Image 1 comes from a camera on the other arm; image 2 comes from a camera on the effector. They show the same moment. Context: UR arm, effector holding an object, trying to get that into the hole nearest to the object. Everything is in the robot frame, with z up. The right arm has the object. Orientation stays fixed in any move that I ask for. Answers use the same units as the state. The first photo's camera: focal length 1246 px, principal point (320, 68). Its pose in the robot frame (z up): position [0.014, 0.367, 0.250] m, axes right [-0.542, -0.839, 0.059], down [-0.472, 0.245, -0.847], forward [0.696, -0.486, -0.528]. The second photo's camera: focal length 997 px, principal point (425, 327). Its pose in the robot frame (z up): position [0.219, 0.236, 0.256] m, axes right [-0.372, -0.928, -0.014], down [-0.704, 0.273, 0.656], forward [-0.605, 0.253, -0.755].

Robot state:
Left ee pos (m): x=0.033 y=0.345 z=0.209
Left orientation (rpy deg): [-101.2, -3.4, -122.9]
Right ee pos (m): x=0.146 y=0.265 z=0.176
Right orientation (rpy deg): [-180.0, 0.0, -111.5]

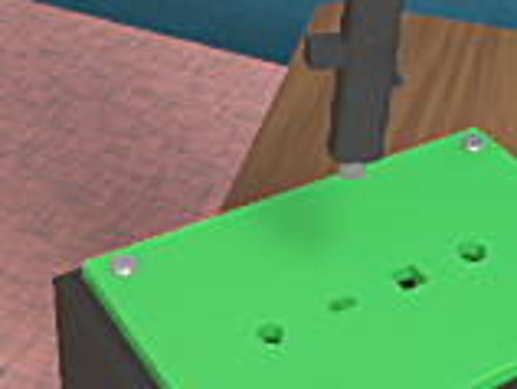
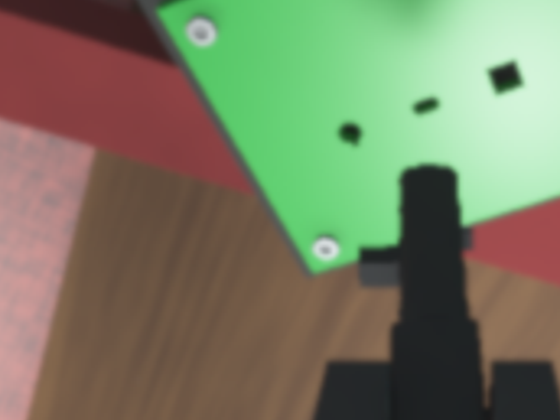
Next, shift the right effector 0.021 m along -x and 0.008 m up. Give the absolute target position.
x=0.125 y=0.265 z=0.184

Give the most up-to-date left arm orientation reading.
[-101.2, -3.4, -122.9]
